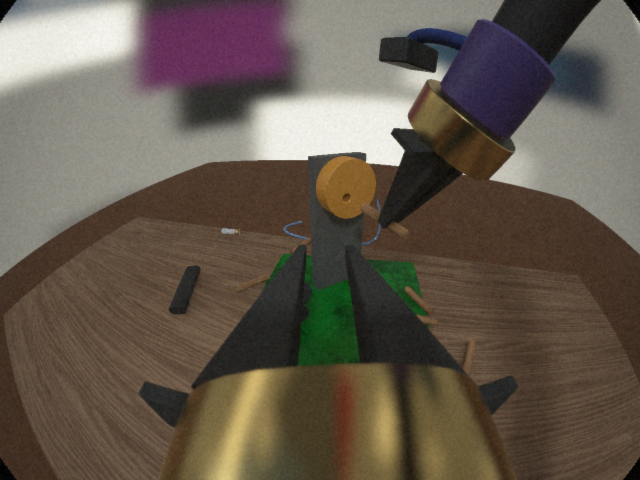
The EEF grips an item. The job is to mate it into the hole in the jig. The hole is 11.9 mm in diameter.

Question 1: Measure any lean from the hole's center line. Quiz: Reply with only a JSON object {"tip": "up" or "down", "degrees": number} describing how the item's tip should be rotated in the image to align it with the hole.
{"tip": "down", "degrees": 4.4}
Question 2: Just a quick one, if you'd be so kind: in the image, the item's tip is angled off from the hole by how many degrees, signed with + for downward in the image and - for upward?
-4.4°
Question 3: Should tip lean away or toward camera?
away
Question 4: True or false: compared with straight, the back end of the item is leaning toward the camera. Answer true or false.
false
